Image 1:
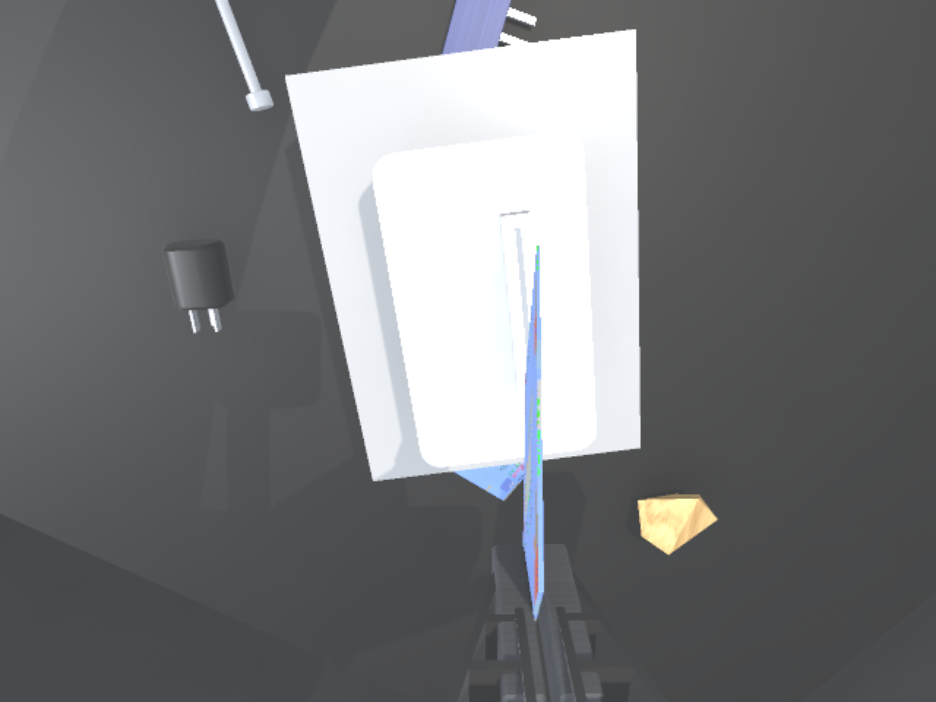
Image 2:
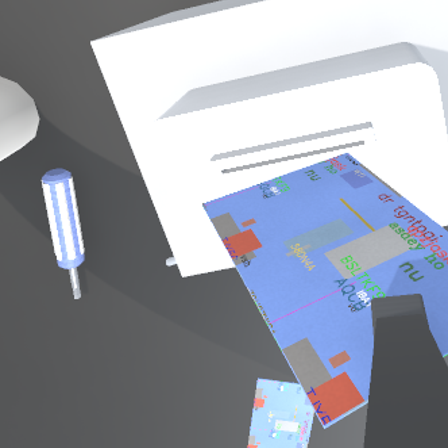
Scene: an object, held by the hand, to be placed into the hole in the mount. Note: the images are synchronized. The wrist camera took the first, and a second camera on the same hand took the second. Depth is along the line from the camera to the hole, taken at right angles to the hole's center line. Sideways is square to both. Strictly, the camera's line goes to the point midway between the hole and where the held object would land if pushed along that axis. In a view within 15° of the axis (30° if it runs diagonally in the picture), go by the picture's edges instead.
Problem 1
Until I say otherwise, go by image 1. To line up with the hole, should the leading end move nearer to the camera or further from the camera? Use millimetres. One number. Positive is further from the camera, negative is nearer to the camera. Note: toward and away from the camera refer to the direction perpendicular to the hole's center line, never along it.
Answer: 2.9
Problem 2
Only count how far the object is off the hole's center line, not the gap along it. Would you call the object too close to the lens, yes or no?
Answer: Yes
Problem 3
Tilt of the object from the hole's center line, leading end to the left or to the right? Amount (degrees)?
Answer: 18° right
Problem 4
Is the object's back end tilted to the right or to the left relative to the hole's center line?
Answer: Left
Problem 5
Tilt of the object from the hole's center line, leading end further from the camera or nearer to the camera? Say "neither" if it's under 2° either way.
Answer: Nearer
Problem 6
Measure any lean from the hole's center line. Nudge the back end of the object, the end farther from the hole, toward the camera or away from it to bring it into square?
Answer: Toward the camera
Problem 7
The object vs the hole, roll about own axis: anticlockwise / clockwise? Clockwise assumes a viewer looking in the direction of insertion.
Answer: Clockwise
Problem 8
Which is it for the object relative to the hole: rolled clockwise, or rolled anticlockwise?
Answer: Clockwise
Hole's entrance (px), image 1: (525, 312)
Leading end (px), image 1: (531, 318)
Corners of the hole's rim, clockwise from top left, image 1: (515, 229), (521, 229), (534, 387), (529, 387)
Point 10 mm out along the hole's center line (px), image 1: (529, 322)
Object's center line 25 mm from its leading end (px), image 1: (531, 385)
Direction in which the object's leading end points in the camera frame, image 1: [0.08, -0.76, 0.65]
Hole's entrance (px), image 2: (292, 157)
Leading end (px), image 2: (279, 177)
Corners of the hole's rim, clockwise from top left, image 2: (221, 169), (362, 140), (363, 144), (223, 174)
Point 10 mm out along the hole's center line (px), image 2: (289, 168)
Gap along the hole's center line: 15.7 mm
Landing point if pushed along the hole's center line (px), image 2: (284, 159)
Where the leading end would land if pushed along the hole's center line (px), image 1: (524, 303)
